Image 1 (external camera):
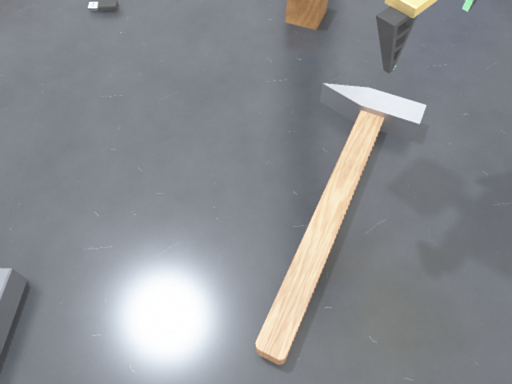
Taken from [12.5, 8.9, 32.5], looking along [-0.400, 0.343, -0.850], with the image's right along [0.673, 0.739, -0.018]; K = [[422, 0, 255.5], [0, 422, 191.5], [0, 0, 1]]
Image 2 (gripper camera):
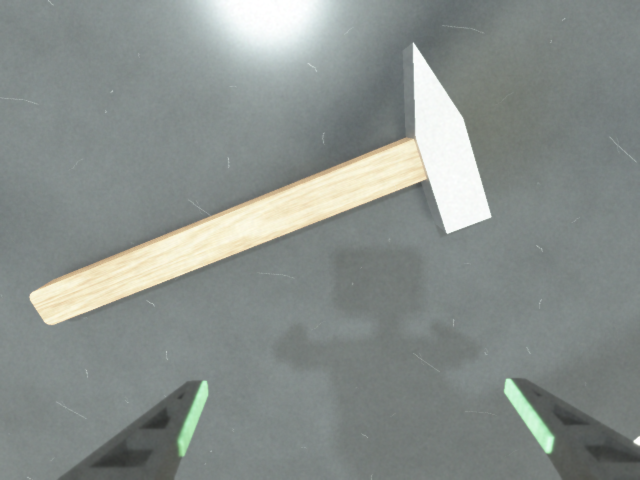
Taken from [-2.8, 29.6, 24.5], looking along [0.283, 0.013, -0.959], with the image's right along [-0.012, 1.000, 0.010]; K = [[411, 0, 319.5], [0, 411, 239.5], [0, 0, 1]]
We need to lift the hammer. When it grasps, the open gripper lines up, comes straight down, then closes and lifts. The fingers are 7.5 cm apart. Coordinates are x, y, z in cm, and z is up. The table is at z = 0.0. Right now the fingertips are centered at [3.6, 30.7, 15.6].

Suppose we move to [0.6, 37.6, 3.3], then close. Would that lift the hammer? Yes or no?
No

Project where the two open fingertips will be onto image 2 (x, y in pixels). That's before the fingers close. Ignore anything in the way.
[395, 188] and [539, 187]

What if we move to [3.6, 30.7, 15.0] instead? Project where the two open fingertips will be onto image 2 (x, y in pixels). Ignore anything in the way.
[213, 372] and [494, 370]
